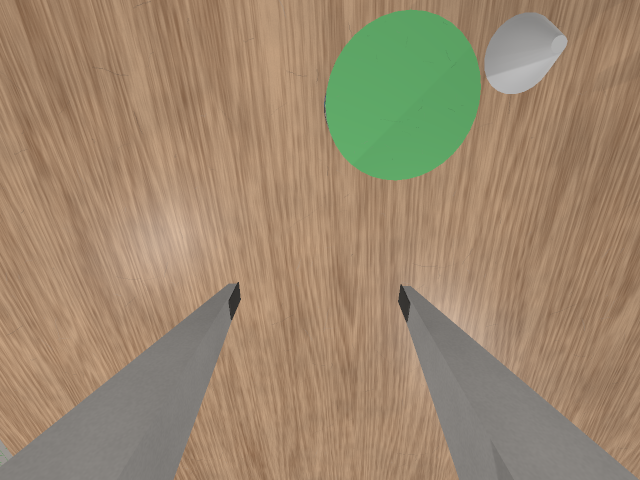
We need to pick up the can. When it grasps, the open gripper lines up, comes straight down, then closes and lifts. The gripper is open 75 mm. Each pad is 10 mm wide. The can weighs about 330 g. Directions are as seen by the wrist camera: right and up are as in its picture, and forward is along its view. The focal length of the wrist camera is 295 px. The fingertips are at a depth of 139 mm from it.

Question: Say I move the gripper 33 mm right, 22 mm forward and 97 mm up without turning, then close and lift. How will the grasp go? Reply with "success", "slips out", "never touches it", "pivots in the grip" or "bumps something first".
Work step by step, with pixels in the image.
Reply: Open fingertips: (312, 105) and (449, 107)
Their height above the table: 85 mm
Way in: clear.
The fingers overlap it by 37 mm from their tips.
Width at the pads: 65 mm
Once gripped, the pads press on it head-on.
Weight: about 330 g
Center of mass: (377, 106), 1 mm horizontally from the middle of where it's gripped
The pads can hold that.
Answer: success
